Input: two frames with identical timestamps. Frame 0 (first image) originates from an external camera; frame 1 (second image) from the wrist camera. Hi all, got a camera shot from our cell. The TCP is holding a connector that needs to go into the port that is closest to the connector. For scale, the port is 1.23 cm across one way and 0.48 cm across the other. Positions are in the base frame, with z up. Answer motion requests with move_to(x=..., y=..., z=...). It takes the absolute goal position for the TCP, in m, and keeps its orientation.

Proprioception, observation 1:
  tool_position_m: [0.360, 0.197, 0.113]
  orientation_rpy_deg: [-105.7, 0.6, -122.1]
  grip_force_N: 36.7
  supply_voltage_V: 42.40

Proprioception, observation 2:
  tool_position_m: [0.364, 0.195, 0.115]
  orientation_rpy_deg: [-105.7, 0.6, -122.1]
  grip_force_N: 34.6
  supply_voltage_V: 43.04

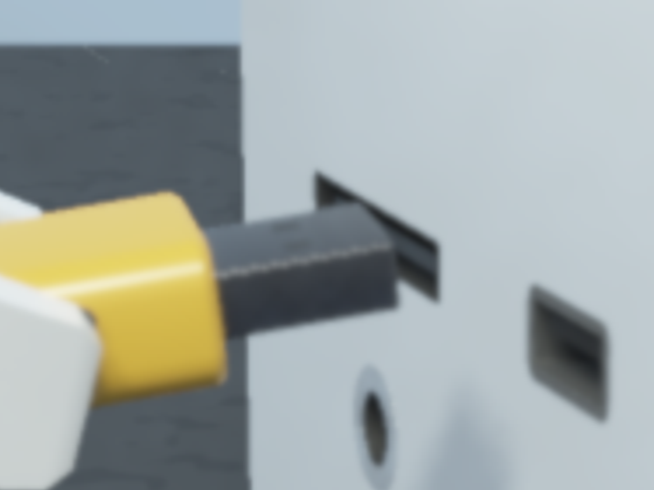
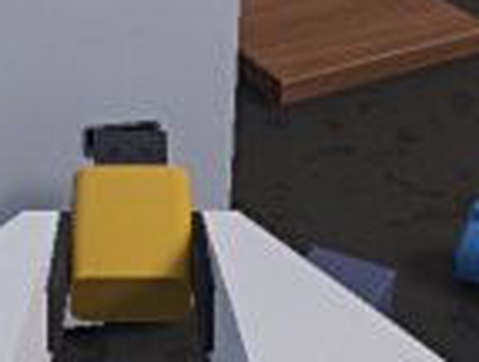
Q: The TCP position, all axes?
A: [0.364, 0.195, 0.115]
